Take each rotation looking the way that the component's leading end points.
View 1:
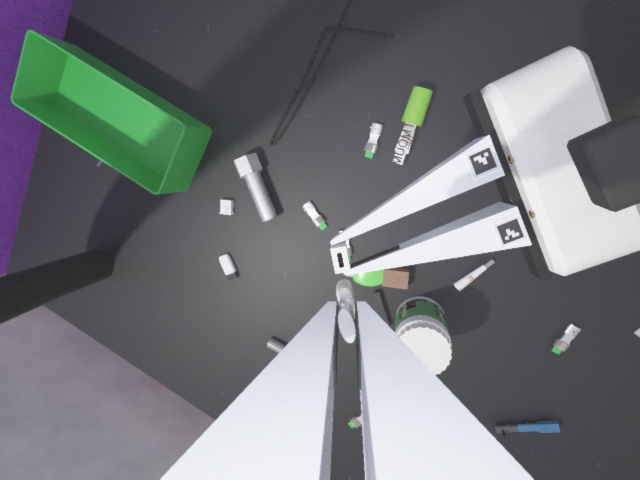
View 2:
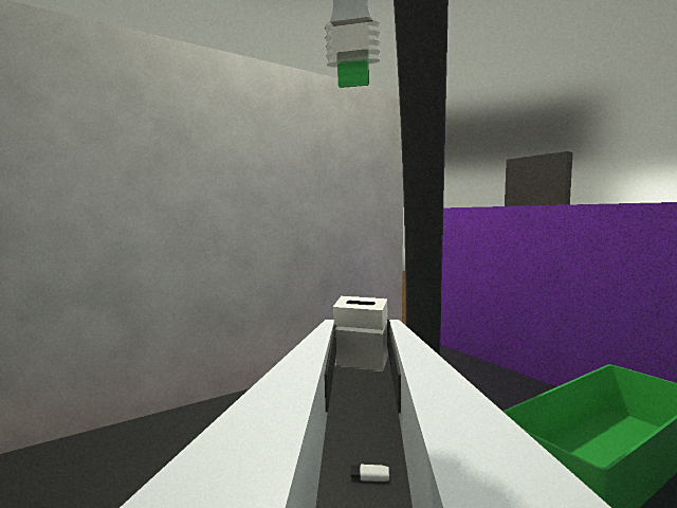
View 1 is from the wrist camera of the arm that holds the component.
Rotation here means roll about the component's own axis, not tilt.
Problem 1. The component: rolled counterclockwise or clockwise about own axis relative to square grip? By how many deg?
counterclockwise, 13.3°
